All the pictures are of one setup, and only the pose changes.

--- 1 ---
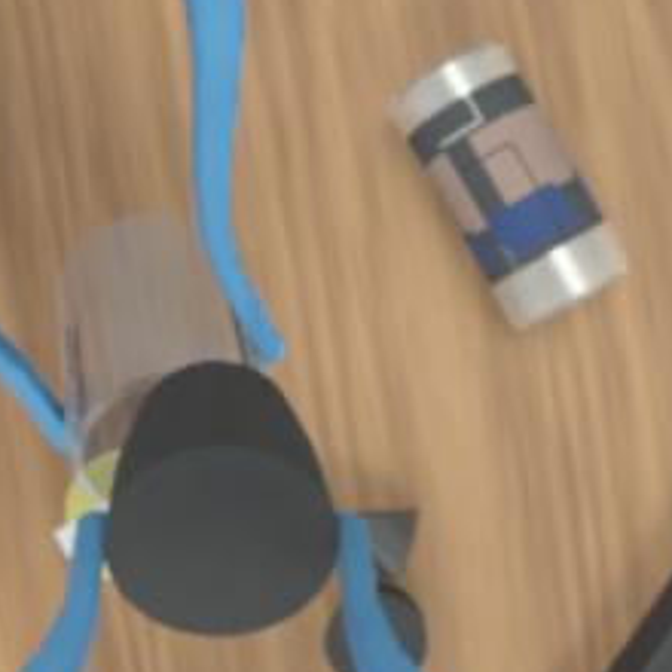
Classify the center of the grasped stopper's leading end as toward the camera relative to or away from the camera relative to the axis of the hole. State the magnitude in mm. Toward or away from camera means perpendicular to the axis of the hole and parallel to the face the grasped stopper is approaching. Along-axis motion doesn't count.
6 mm toward
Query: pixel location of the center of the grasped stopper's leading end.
(215, 430)
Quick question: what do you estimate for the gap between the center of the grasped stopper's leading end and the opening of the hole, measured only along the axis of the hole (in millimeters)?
3

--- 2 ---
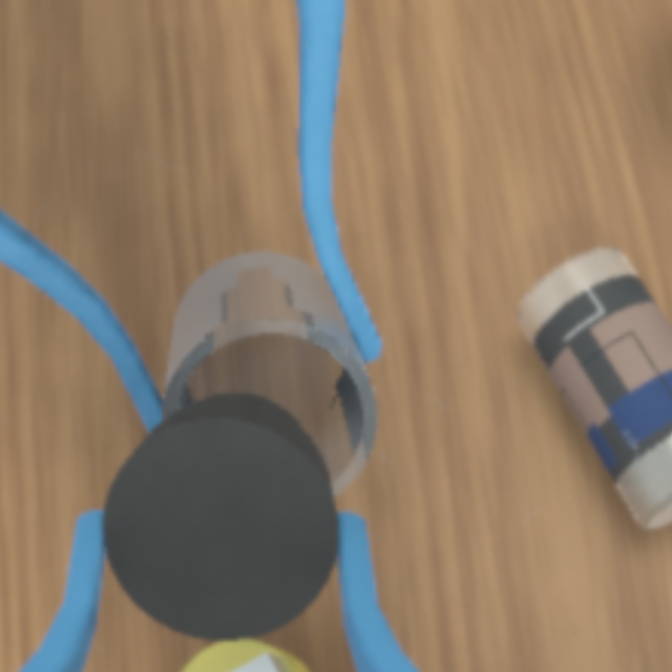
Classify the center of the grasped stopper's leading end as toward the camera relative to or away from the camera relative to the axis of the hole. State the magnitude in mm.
4 mm away
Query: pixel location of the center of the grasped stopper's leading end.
(237, 467)
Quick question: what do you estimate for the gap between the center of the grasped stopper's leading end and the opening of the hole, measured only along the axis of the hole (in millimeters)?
6

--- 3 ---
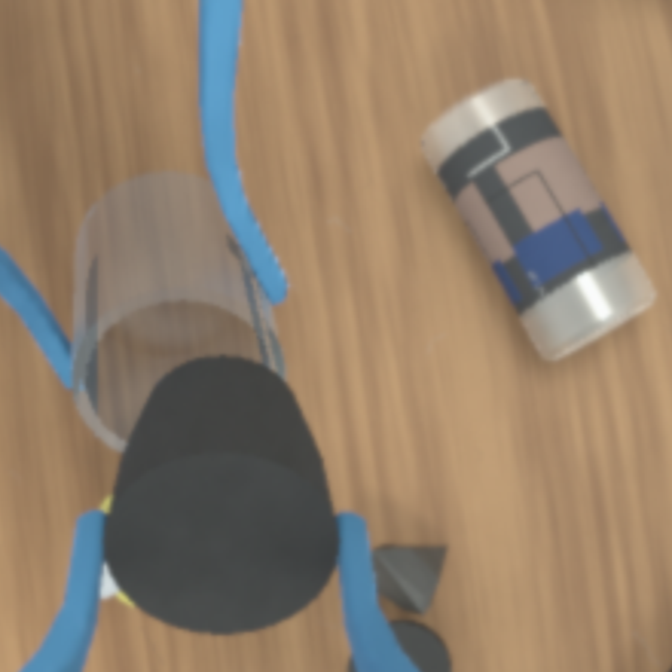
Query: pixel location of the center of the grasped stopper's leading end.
(222, 423)
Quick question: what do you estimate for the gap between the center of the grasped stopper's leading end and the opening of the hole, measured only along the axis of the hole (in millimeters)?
12

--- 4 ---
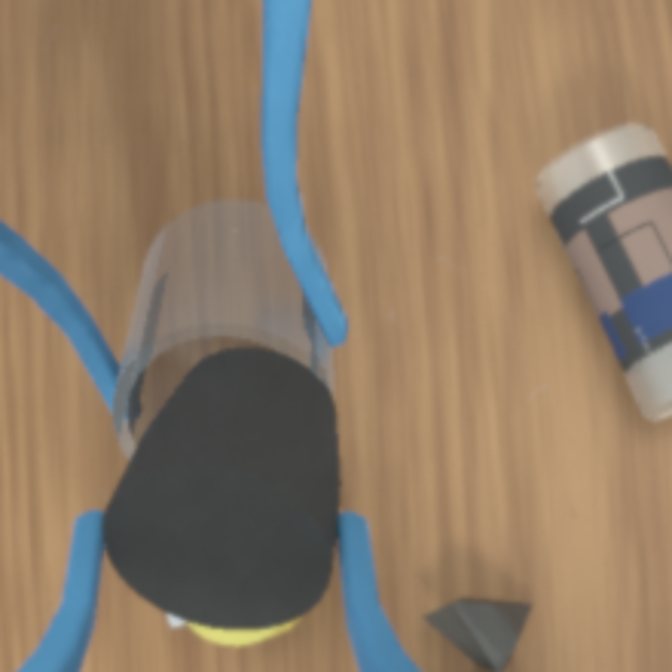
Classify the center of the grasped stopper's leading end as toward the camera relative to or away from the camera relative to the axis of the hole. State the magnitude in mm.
3 mm toward
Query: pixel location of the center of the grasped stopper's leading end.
(257, 411)
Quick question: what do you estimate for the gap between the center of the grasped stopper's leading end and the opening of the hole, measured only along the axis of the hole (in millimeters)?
2

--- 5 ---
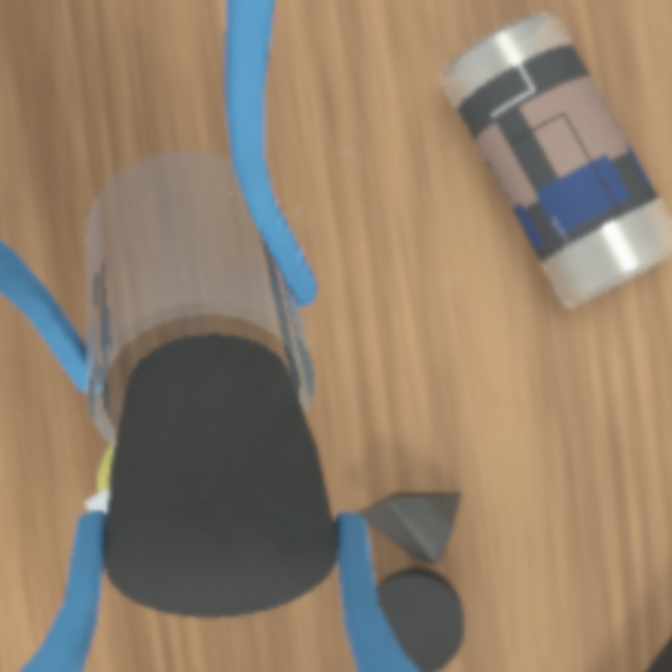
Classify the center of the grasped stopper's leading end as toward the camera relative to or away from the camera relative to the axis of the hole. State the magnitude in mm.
3 mm toward
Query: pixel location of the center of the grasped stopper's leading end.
(208, 388)
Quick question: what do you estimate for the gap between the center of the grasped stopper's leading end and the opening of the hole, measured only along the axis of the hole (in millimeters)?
2

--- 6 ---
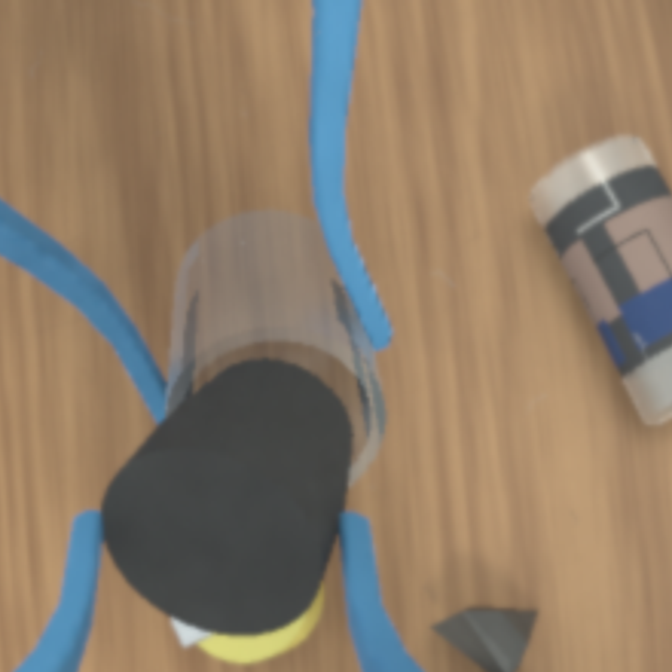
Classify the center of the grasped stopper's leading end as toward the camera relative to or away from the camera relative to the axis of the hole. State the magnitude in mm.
2 mm toward
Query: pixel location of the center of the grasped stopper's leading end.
(276, 427)
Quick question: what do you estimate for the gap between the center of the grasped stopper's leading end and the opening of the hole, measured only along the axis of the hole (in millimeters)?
4

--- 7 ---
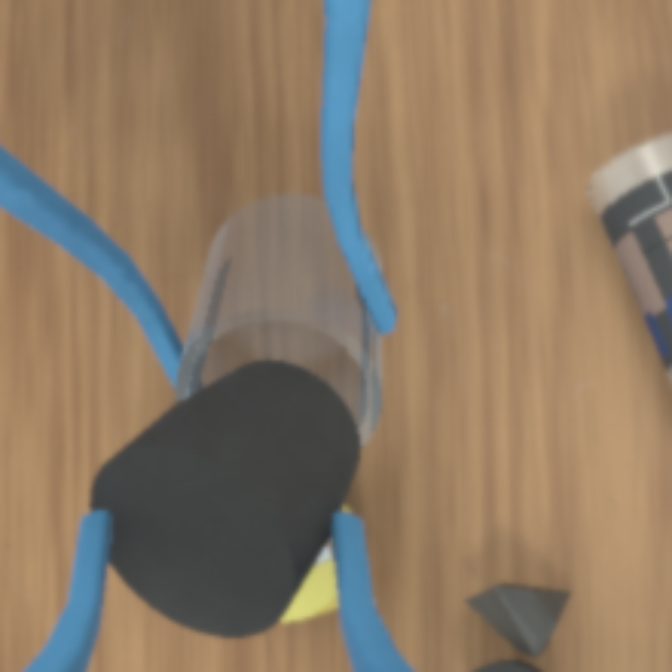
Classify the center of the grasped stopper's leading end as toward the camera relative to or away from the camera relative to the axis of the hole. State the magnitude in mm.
7 mm toward
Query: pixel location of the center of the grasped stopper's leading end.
(287, 430)
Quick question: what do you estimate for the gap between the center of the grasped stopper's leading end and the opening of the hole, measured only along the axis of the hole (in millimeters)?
18
